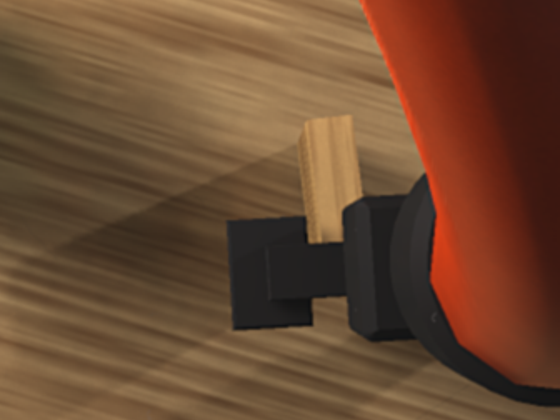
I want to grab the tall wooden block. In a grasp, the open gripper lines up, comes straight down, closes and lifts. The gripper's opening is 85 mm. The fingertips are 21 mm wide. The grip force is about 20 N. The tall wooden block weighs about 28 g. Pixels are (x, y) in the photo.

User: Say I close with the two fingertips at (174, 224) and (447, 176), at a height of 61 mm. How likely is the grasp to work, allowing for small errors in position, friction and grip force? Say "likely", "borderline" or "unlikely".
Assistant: borderline
